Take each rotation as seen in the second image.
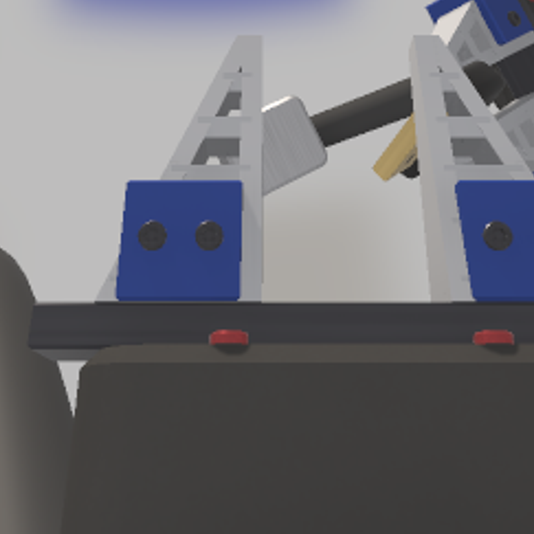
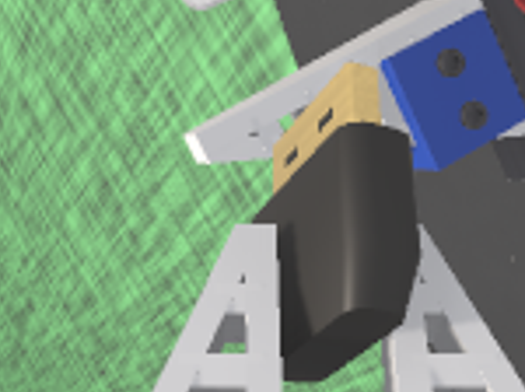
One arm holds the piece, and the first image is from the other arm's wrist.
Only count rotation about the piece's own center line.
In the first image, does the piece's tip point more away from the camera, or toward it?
Toward

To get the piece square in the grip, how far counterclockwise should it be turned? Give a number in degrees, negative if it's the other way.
23
